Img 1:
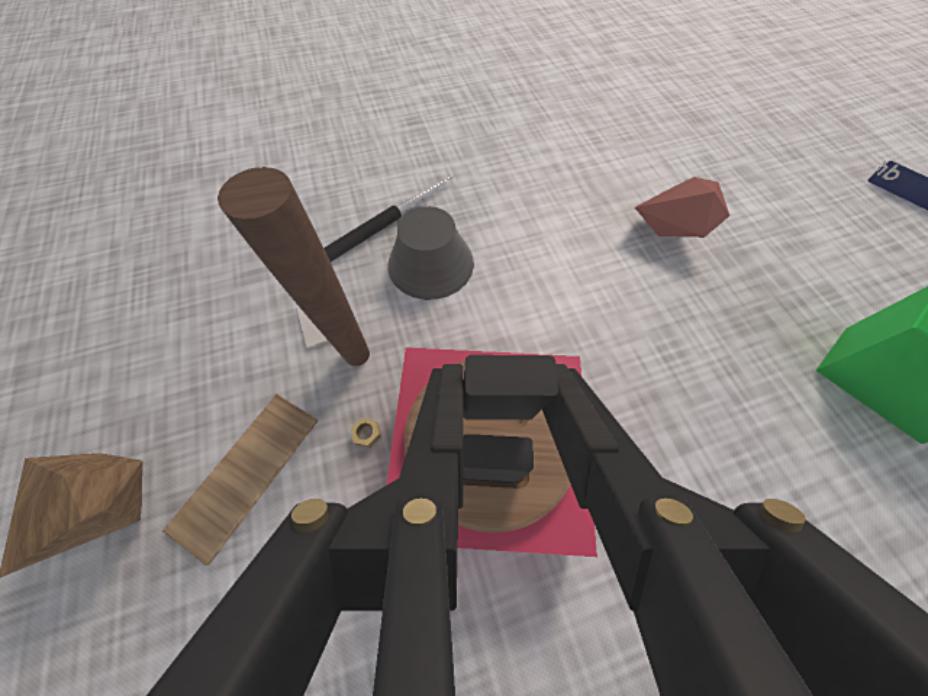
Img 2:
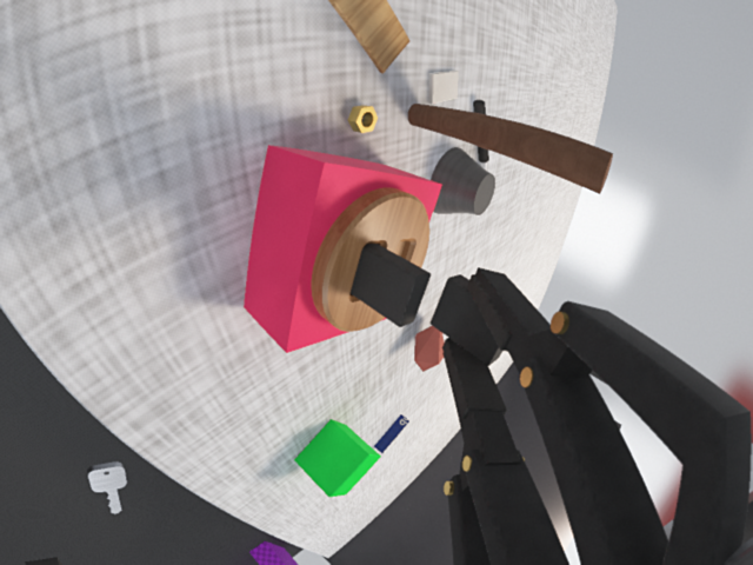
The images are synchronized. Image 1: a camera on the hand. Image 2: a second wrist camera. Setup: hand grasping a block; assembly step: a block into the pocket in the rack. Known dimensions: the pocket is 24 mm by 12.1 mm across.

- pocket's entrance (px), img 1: [493, 407]
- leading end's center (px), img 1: [497, 403]
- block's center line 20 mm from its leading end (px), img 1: [506, 386]
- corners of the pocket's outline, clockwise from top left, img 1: [464, 391], [523, 394], [523, 423], [462, 420]
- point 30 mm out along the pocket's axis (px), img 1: [499, 380]
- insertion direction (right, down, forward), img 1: [0.00, 0.43, 0.90]
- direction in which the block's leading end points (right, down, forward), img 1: [-0.02, 0.37, 0.93]
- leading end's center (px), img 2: [445, 299]
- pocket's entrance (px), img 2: [399, 266]
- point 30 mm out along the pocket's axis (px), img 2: [452, 296]
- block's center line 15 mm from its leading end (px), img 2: [474, 318]
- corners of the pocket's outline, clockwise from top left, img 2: [399, 243], [414, 242], [400, 286], [384, 290]
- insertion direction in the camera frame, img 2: [-0.72, -0.45, 0.53]
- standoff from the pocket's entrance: 30.4 mm
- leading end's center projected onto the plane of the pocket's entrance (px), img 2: [389, 267]
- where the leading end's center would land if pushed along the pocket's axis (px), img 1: [491, 426]
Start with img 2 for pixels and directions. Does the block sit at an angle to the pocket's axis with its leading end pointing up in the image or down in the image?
up
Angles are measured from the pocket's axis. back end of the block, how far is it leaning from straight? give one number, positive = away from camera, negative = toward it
-3°
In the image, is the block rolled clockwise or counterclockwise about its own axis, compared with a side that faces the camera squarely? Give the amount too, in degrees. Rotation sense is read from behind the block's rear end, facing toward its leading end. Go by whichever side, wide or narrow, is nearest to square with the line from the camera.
28° counterclockwise
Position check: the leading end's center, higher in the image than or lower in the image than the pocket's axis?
lower
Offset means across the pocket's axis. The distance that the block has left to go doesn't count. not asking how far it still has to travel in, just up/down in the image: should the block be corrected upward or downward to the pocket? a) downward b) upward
b
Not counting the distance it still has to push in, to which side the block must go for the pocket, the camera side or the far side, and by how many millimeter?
To the far side, 7.5 mm.
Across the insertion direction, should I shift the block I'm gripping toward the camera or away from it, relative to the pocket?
I should shift it away from the camera.
